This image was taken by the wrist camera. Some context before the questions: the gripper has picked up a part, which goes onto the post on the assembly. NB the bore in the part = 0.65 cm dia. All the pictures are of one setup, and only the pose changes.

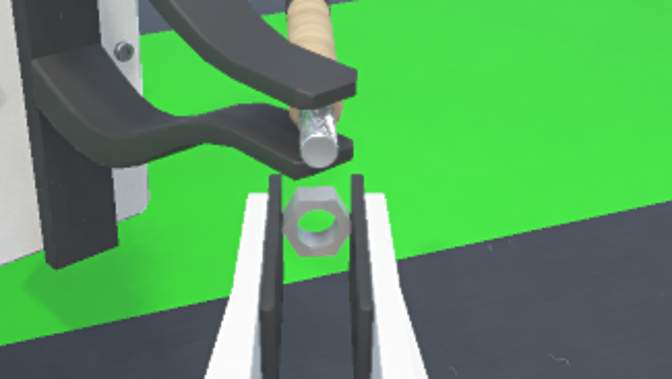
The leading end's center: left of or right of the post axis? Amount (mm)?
Left, 1 mm
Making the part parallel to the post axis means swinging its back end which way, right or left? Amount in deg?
Left, 2°
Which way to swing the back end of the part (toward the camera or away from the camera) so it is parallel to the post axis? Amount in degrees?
Away, 2°
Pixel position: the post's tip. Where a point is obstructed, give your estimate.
(319, 151)
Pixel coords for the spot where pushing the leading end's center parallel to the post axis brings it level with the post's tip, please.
(314, 209)

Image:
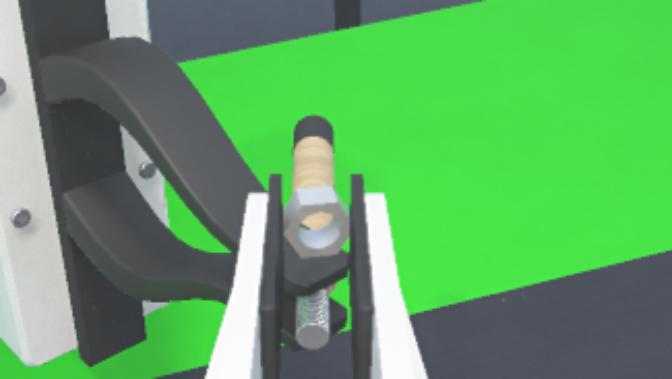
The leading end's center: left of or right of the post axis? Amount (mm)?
0 mm
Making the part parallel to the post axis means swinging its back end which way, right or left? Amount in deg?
Left, 10°
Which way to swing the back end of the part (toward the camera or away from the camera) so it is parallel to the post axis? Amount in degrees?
Toward, 1°
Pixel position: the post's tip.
(312, 337)
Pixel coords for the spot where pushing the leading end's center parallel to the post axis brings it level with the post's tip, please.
(313, 209)

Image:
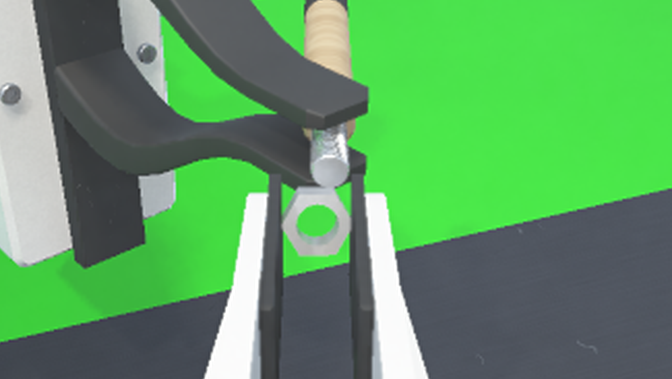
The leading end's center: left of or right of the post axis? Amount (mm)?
Left, 2 mm
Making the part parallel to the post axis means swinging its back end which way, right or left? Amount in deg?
Left, 4°
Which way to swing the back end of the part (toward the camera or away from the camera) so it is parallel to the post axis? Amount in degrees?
Away, 17°
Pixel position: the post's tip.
(330, 172)
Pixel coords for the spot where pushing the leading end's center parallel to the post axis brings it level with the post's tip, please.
(315, 211)

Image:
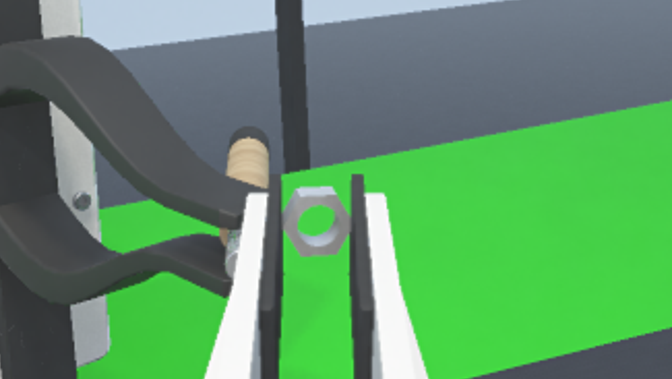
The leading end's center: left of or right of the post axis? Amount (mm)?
Right, 12 mm
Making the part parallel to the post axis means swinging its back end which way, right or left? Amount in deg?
Left, 5°
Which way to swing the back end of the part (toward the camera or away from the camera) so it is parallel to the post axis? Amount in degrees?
Away, 2°
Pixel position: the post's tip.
(242, 266)
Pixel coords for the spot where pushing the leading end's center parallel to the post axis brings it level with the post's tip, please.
(312, 208)

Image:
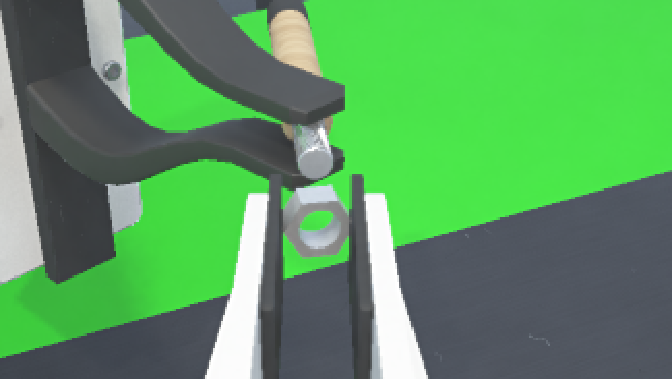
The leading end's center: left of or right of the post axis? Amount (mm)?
Left, 2 mm
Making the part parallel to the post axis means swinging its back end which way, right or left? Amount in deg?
Left, 6°
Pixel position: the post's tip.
(315, 164)
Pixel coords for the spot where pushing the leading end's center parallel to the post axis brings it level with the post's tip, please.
(307, 181)

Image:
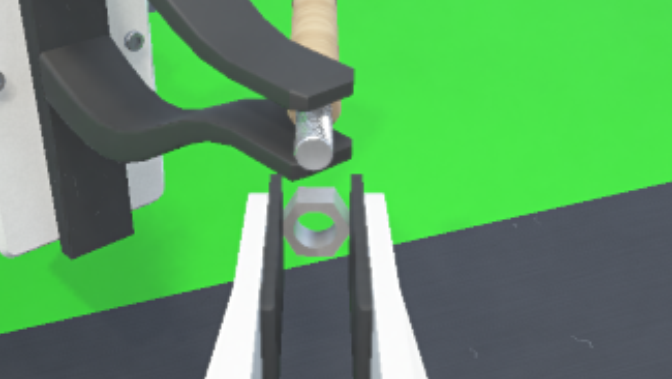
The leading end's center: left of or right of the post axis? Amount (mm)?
0 mm
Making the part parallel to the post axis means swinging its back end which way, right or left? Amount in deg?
Right, 3°
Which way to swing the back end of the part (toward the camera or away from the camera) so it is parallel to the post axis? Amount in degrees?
Away, 1°
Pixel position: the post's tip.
(313, 154)
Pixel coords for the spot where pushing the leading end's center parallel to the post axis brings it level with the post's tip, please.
(316, 211)

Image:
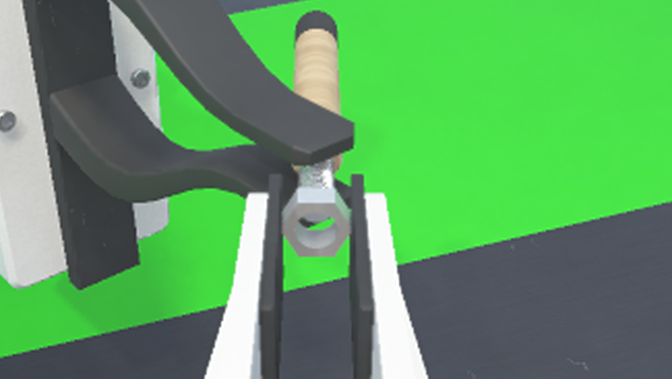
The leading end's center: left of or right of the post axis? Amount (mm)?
0 mm
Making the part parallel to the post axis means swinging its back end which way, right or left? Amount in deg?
0°
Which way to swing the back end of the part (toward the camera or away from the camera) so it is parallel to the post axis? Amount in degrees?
0°
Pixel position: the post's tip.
(316, 207)
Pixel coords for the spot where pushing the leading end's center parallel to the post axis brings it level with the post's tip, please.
(316, 207)

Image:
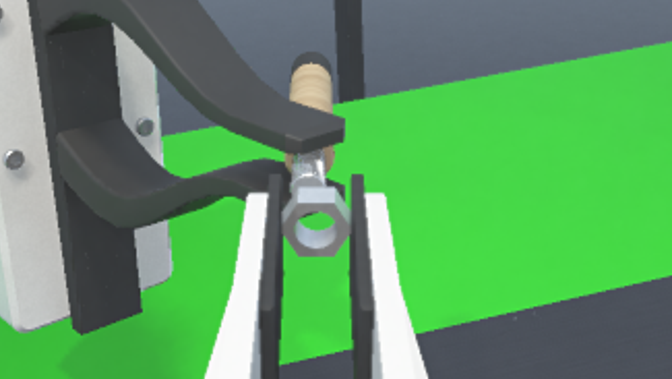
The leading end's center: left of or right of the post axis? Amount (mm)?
Right, 1 mm
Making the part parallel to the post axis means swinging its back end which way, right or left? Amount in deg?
Right, 1°
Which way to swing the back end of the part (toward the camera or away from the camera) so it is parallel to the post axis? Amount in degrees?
Toward, 8°
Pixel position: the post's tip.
(308, 191)
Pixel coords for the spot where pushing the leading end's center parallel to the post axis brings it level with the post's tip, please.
(317, 193)
